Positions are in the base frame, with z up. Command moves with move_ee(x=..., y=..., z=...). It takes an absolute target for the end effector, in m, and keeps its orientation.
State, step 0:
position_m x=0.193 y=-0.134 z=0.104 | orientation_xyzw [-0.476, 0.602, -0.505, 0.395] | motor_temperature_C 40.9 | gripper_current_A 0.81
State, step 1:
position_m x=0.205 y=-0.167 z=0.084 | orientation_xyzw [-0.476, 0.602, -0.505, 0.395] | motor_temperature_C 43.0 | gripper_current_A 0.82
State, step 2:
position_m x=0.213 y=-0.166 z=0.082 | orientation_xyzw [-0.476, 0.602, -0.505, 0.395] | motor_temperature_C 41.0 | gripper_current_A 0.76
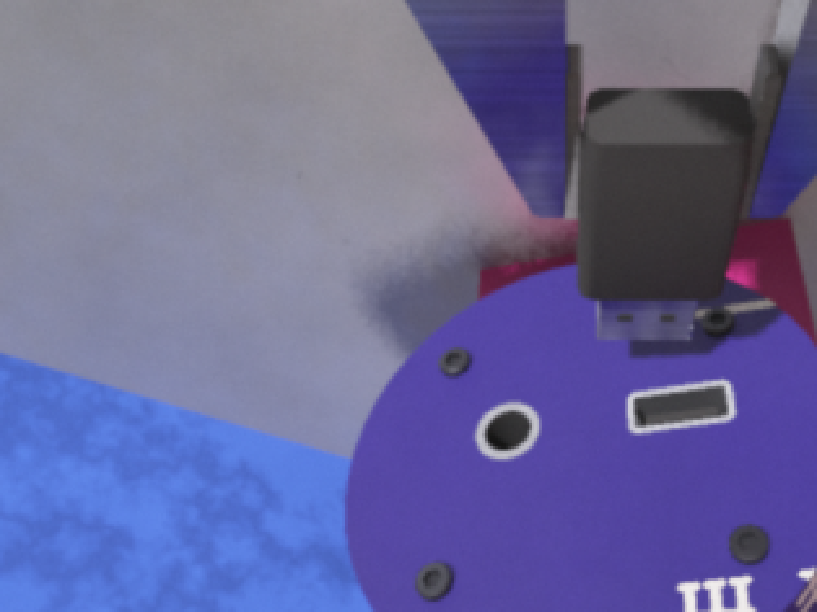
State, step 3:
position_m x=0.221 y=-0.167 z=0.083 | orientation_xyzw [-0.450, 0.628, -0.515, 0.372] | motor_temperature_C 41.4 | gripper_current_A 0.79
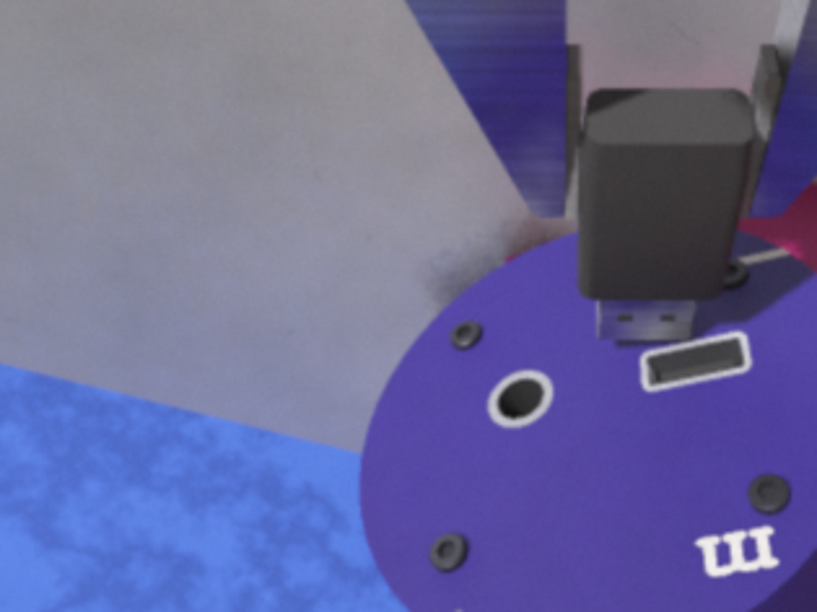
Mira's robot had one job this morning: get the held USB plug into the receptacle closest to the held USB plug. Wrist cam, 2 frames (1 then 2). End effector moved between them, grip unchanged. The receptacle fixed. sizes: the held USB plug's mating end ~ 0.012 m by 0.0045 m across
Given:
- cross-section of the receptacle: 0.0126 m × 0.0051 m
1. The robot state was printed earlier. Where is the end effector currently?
x=0.221 y=-0.167 z=0.083
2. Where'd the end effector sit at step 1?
x=0.205 y=-0.167 z=0.084
